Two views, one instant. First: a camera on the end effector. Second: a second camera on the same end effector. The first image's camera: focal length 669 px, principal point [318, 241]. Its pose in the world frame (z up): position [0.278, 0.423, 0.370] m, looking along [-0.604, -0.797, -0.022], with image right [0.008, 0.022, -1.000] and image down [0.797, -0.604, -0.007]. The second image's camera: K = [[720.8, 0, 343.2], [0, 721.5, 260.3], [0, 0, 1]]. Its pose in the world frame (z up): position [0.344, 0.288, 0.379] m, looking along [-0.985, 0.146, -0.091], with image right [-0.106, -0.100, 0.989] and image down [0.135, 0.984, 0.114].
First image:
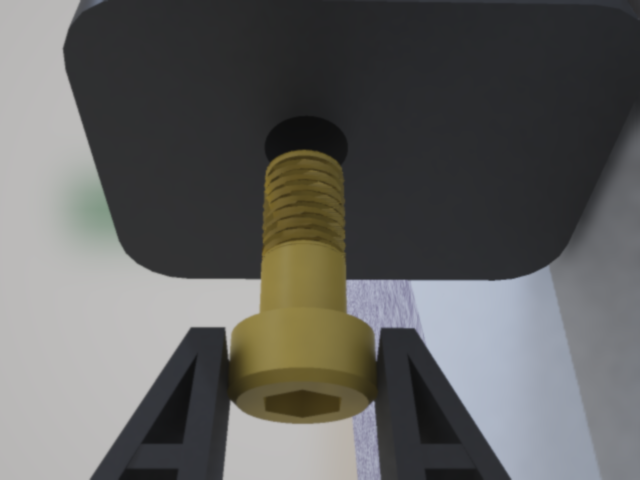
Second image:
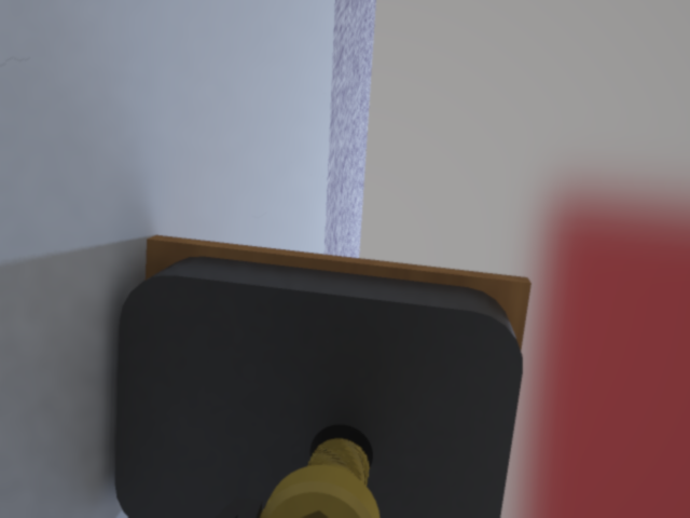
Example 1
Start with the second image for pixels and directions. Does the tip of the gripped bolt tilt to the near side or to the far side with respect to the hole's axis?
Far side

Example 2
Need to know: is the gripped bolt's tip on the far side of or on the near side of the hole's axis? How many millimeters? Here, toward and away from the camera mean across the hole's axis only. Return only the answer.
0.1 mm to the near side

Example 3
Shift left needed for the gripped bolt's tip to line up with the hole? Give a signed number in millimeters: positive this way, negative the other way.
0.3
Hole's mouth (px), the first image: [306, 149]
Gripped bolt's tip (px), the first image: [304, 173]
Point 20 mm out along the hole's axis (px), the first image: [305, 246]
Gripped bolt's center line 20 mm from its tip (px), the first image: [303, 291]
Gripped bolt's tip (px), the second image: [339, 466]
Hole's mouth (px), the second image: [341, 454]
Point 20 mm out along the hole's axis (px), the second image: [328, 505]
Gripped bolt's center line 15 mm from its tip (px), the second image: [330, 494]
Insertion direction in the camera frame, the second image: [0.11, -0.20, 0.97]
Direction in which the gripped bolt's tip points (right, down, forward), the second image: [0.09, -0.04, 0.99]
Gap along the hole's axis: 5.5 mm
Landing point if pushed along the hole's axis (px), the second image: [342, 454]
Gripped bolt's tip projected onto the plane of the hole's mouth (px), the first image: [304, 149]
